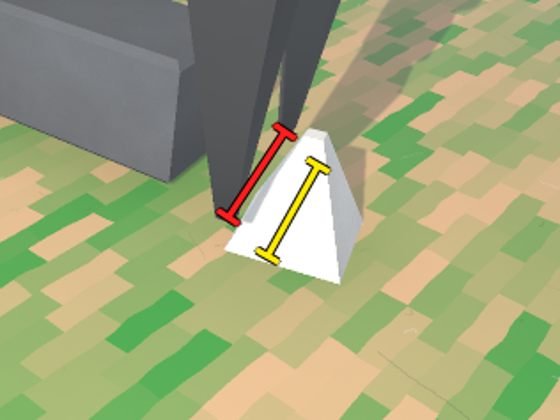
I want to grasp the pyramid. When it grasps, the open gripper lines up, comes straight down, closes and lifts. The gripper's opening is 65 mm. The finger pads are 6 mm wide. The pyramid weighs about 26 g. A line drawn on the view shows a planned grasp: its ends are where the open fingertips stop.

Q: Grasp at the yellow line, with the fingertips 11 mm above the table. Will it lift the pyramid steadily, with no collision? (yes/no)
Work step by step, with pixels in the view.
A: Open fingertips: (267, 256) and (318, 165)
Way in: clear.
The fingers overlap it by 32 mm from their tips.
Width at the pads: 32 mm
Once gripped, the pads press on it about 20° from head-on.
Weight: about 26 g
Center of mass: (301, 207), 3 mm horizontally from the middle of where it's gripped
The pads can hold that.
Answer: yes
